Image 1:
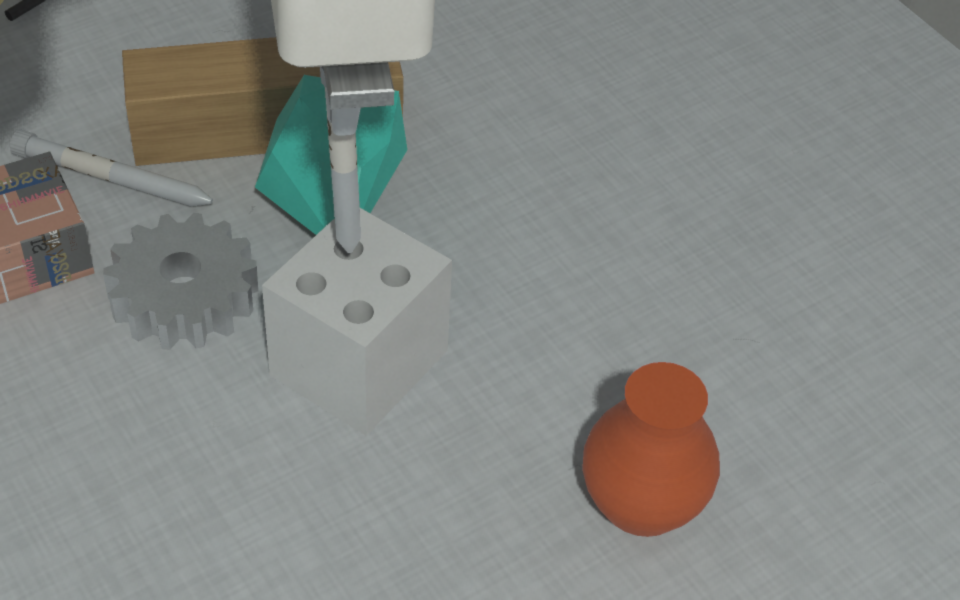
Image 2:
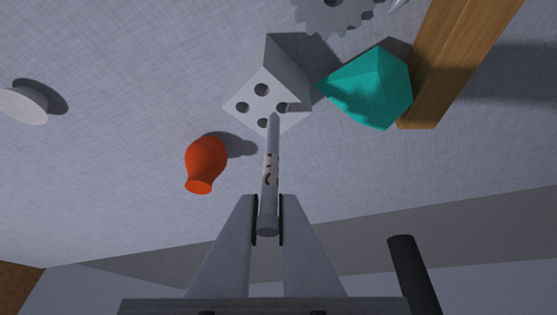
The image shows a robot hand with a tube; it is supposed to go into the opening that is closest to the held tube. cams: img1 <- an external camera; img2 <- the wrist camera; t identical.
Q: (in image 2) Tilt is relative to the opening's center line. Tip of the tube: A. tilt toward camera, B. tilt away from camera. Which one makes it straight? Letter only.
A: A
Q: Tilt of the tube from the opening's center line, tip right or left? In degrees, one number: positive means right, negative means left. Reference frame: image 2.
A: 1
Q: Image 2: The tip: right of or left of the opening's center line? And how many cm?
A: left, 0.62 cm
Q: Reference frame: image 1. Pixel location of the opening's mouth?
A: (348, 248)
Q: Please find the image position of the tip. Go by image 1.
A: (349, 250)
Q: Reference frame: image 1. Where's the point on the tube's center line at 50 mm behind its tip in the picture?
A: (342, 149)
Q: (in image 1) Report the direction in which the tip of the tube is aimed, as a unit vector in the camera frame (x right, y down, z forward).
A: [-0.02, 0.63, 0.77]
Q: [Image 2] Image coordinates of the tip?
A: (274, 112)
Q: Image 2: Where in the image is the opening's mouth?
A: (283, 107)
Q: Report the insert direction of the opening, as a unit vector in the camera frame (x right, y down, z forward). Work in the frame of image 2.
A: [0.01, -0.76, 0.64]
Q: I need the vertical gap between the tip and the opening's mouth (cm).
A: 0.57 cm
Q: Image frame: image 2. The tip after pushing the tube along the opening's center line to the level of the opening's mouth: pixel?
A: (274, 107)
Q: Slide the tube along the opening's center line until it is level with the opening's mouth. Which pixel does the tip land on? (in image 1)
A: (349, 261)
